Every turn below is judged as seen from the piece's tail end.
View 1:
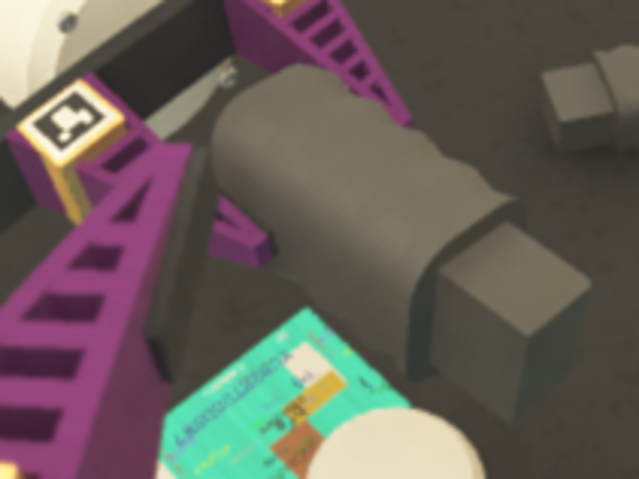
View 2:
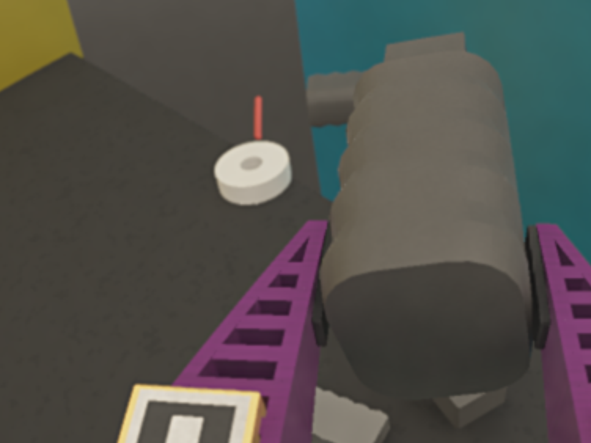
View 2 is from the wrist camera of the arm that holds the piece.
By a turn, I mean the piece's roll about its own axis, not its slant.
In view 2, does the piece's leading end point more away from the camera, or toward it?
Away

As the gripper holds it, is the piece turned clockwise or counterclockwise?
Counterclockwise
